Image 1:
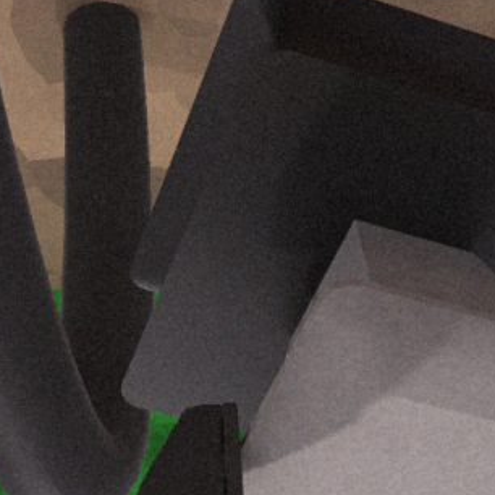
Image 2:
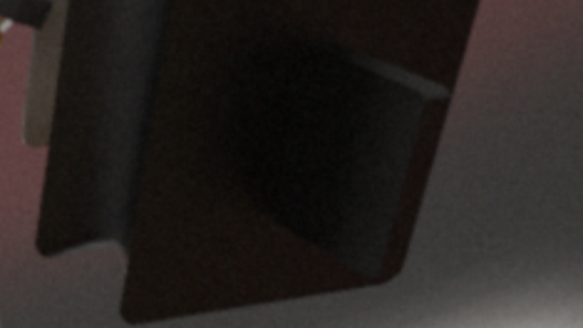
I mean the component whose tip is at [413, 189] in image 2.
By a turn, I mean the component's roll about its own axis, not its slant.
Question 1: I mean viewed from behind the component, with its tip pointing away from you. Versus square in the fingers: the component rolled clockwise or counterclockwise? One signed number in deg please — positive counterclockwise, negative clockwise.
-18.3
